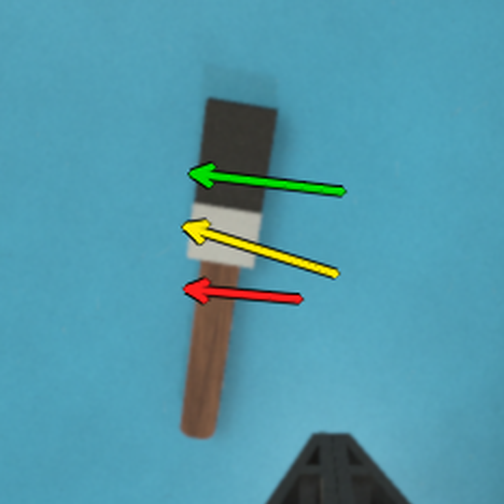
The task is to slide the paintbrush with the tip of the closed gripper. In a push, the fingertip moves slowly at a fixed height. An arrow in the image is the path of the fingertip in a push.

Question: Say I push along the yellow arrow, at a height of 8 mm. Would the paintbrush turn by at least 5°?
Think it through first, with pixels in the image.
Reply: The push goes from [334, 273] to [186, 227].
In the image, it goes mostly left.
The center of mass is at [220, 265].
The push's line passes above the center of mass.
Pushing left, above the center of mass, turns it counterclockwise.
Answer: Yes
